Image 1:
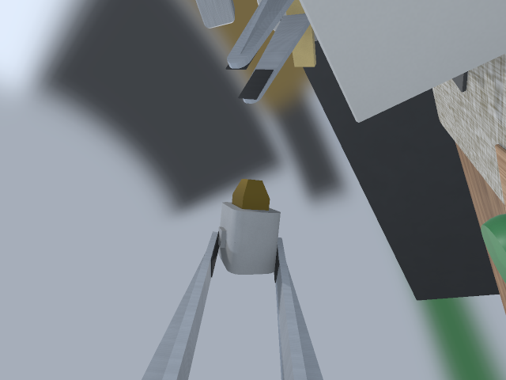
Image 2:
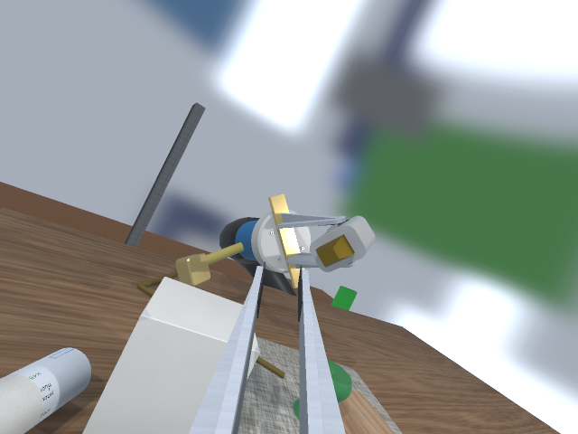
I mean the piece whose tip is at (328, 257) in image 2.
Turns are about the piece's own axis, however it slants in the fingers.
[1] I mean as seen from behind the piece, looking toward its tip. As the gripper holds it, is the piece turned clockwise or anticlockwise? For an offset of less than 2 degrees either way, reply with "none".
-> clockwise
